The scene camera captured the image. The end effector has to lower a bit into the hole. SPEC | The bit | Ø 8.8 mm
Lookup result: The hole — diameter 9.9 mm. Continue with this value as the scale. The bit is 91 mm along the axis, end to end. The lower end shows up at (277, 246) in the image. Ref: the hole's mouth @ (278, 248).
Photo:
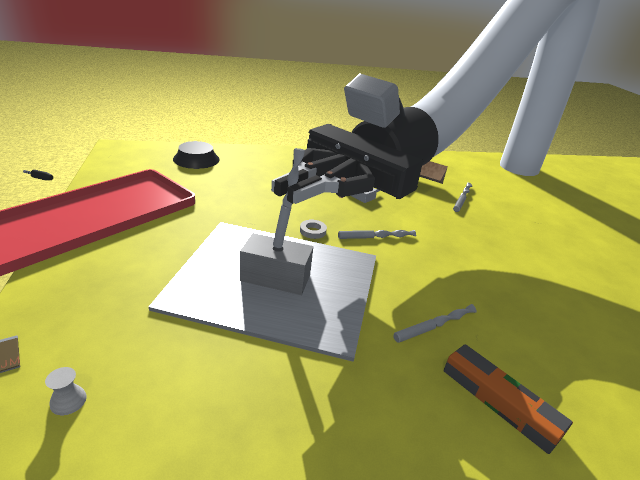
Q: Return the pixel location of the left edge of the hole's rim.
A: (272, 248)
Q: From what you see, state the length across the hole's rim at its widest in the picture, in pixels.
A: 11 px
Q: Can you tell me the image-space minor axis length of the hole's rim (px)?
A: 6 px
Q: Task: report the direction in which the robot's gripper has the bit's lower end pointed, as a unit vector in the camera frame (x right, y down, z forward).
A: [-0.24, 0.84, 0.49]
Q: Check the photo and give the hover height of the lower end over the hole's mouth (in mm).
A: 2.0 mm
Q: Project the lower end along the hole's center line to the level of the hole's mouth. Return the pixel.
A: (277, 247)
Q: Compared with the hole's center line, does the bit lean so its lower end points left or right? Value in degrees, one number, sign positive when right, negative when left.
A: -8
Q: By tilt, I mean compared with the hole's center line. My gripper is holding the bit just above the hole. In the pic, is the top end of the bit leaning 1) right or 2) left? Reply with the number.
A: 1
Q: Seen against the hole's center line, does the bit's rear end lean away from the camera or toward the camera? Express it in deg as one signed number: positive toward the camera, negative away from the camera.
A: -3
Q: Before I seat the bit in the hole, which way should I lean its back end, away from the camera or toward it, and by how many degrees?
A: Toward the camera, by 3 degrees.
